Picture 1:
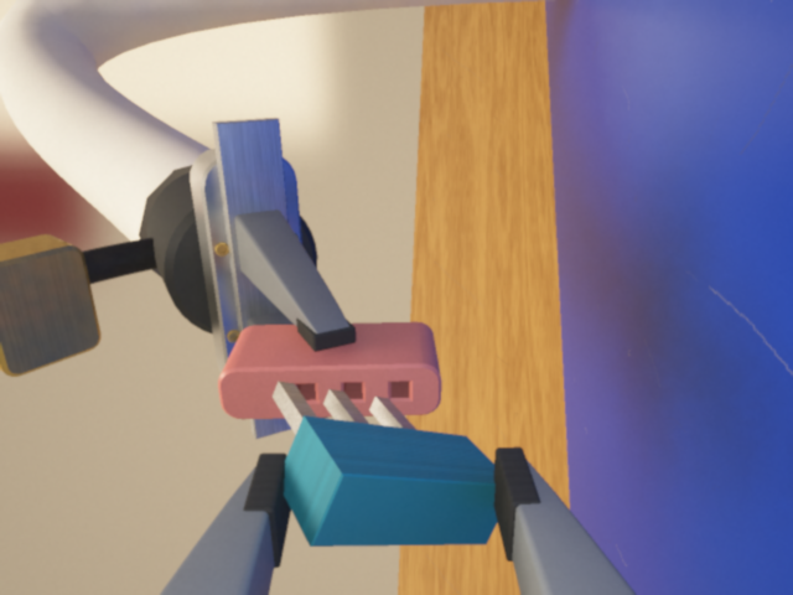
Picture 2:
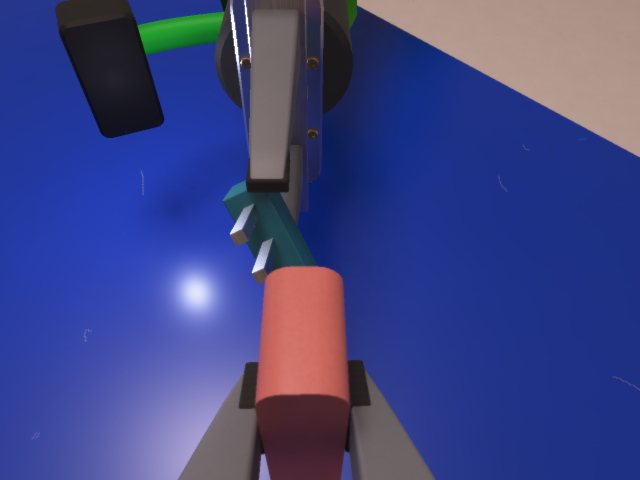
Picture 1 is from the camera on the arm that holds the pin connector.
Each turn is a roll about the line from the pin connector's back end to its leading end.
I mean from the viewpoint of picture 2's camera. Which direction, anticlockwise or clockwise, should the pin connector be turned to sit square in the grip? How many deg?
clockwise, 26°
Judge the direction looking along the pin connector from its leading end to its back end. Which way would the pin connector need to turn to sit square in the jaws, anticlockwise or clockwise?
clockwise
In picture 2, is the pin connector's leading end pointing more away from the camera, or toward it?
toward
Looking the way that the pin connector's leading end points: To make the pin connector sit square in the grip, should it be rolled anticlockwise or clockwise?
anticlockwise
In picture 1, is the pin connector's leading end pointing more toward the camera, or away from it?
away
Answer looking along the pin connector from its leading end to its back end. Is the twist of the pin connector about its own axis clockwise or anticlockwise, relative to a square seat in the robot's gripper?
anticlockwise
